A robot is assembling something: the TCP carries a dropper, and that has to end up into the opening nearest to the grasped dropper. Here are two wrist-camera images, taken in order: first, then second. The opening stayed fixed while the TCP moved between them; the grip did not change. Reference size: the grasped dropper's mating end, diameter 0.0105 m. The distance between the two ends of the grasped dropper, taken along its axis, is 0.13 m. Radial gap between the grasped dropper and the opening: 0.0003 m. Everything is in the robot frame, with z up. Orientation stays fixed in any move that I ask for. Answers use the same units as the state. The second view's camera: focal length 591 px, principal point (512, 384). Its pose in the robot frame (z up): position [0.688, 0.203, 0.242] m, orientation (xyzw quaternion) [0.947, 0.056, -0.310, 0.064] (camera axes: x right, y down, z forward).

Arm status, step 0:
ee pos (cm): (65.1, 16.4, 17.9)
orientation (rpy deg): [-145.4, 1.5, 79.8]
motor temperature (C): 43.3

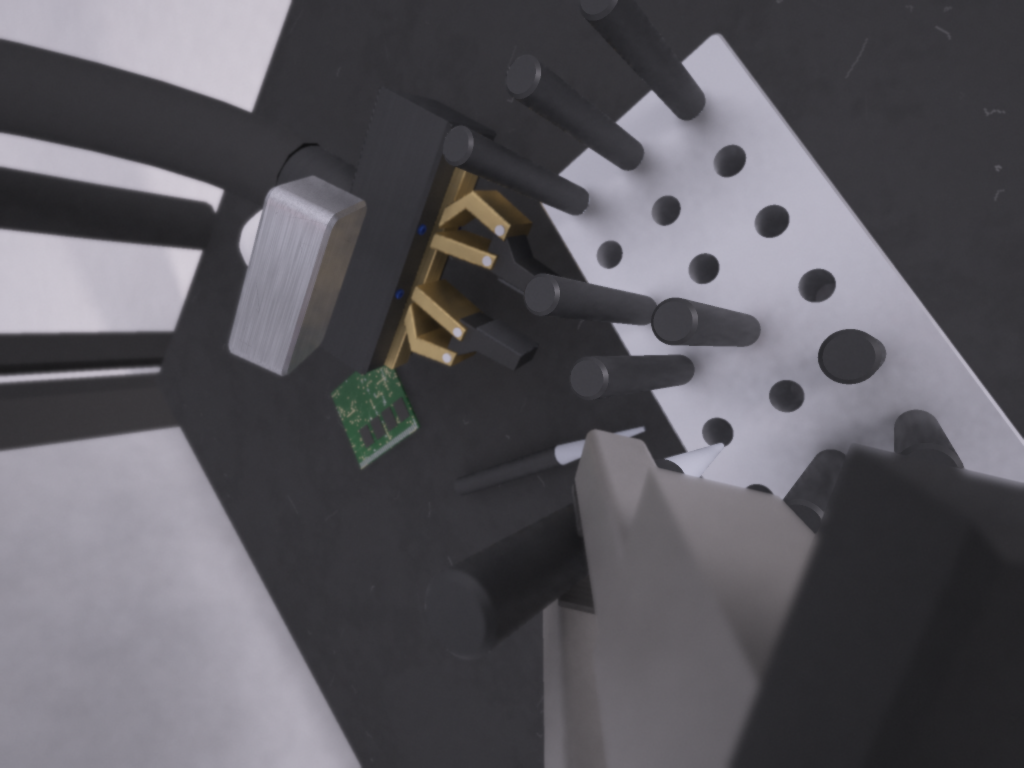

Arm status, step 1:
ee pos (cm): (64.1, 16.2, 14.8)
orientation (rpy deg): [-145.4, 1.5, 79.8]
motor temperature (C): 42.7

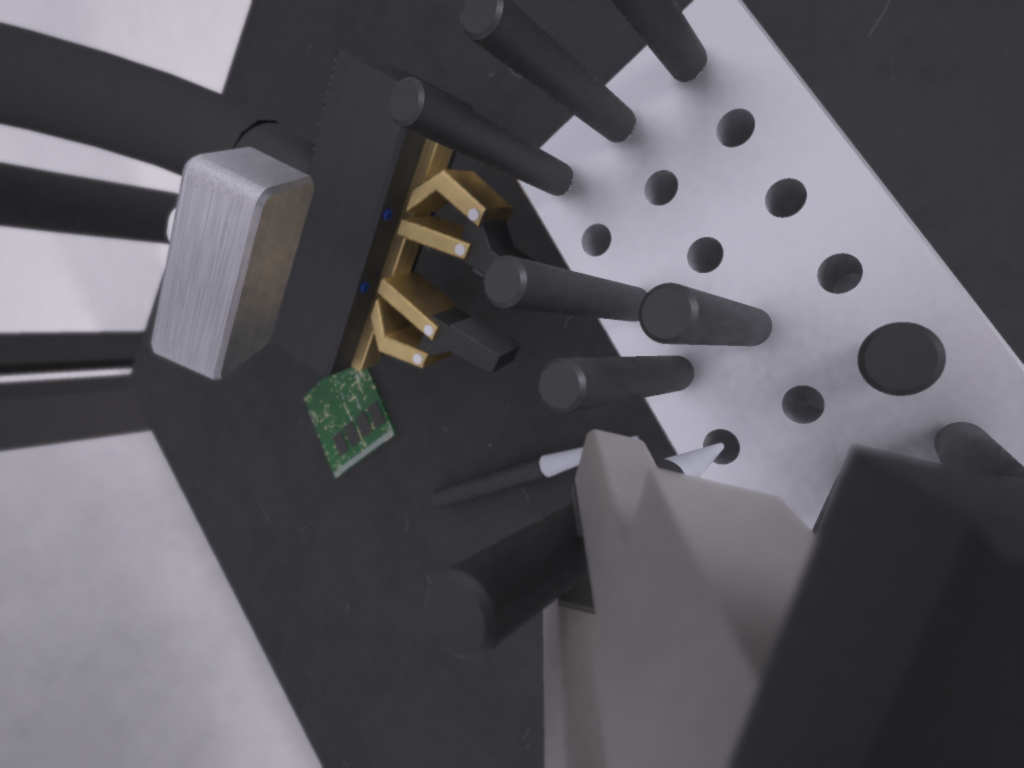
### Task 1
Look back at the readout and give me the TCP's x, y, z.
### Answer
(64.1, 16.2, 14.8)

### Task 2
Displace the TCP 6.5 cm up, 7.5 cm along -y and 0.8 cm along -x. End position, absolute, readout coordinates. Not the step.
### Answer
(63.3, 8.7, 21.3)

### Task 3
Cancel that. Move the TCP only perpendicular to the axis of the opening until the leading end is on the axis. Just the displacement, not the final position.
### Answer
(0.0, 0.0, 0.0)
